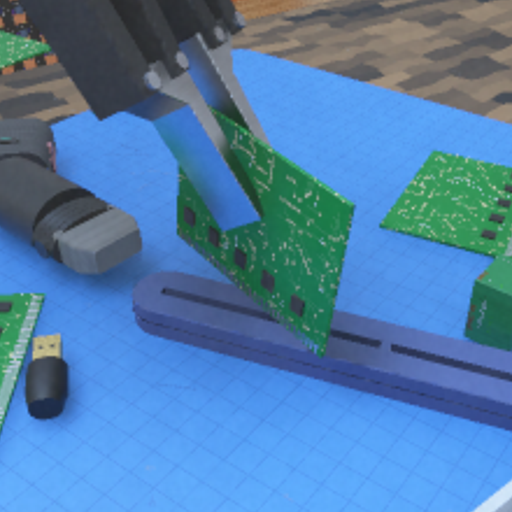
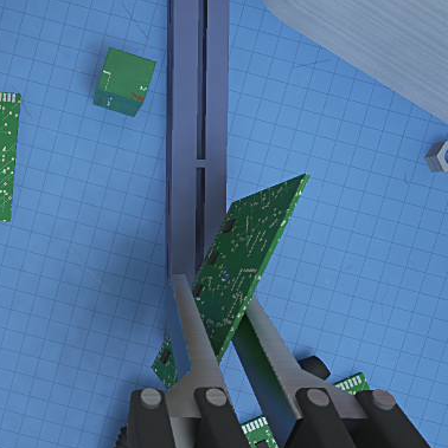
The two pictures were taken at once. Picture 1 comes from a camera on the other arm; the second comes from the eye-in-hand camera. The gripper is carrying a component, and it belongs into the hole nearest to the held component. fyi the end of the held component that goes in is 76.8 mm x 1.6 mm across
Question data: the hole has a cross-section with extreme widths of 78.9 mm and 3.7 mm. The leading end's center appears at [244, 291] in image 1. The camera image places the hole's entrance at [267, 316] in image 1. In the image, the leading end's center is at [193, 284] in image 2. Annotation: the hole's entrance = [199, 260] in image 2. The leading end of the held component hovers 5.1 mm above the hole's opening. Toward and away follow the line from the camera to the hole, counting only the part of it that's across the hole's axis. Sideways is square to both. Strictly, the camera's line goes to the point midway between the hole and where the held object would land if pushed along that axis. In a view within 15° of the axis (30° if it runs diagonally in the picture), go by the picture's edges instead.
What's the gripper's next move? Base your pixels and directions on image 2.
Swing the component's back end 6° down in the image and 3° away from the camera, pivoting on its leading end. Turn it 27° counterclockwise, as seen from its back end. Move the component 10.5 mm up in the image. Then slide it straight in.

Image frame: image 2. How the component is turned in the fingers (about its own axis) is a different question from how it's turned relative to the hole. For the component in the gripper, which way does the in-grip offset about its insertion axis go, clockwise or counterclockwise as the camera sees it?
clockwise

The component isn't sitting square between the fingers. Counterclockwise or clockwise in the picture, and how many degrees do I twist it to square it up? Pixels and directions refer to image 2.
Counterclockwise, 27°
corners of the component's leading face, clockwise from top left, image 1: [179, 237], [182, 235], [320, 353], [317, 355]
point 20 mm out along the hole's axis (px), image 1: [266, 268]
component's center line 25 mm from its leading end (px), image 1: [250, 230]
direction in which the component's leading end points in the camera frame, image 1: [-0.15, 0.77, 0.62]
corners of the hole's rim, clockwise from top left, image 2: [196, 167], [205, 167], [202, 351], [194, 351]
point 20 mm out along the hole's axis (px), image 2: [215, 265]
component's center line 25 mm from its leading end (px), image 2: [213, 288]
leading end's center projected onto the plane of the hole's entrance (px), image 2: [190, 282]
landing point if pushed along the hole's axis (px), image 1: [245, 302]
